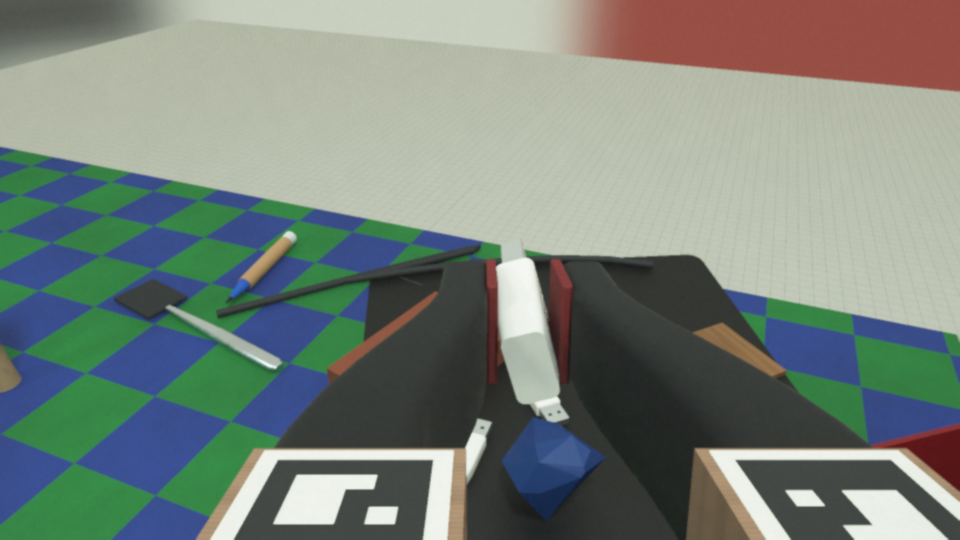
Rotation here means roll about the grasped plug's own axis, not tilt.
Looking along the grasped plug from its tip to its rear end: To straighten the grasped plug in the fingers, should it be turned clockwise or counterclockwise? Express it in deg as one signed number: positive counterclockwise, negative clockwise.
16
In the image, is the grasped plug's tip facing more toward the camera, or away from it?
away
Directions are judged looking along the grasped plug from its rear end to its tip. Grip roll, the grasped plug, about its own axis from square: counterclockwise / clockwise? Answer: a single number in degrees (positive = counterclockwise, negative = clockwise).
16
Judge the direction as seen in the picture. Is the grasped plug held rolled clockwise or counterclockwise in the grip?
counterclockwise
